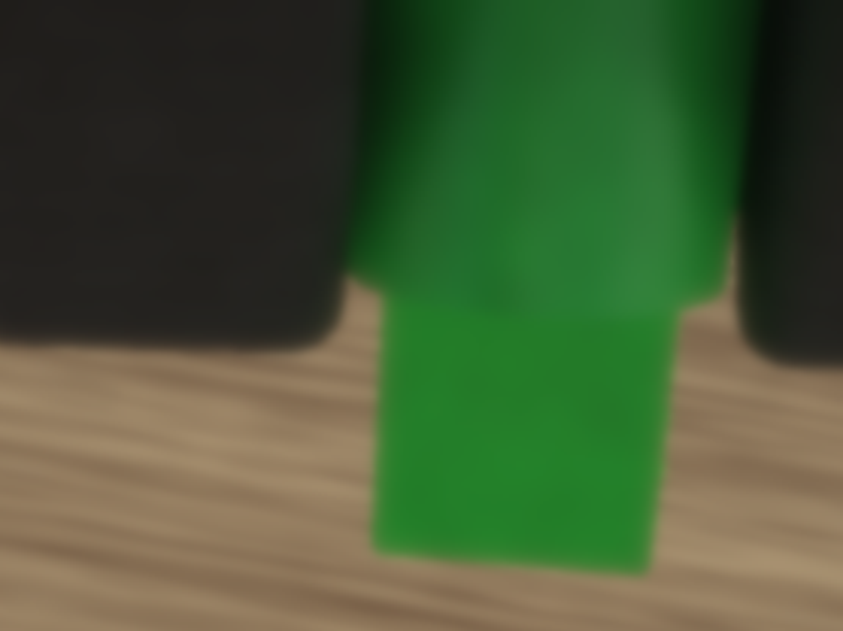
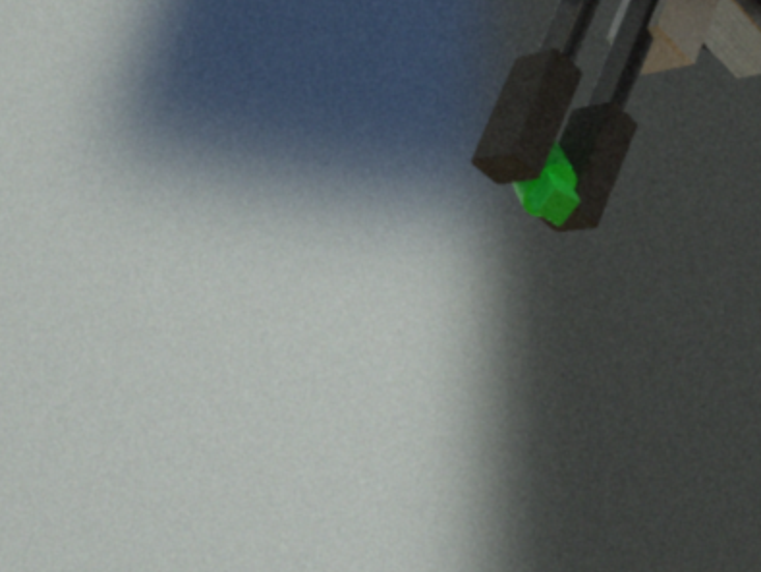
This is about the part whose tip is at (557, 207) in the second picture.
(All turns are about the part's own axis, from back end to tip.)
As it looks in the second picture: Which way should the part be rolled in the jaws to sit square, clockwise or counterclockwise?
Clockwise
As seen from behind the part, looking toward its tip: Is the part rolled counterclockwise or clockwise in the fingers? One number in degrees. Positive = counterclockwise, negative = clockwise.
-9
